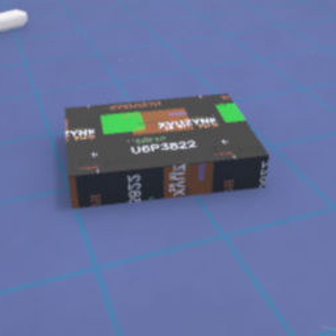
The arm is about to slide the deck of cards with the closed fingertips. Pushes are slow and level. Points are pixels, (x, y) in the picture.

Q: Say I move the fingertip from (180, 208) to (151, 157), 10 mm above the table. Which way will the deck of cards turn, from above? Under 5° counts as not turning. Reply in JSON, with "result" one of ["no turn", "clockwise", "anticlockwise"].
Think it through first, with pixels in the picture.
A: In the picture, it goes mostly up.
The center of mass is at (158, 144).
The push's line passes left of the center of mass.
Pushing up, left of the center of mass, turns it clockwise.
Answer: {"result": "clockwise"}
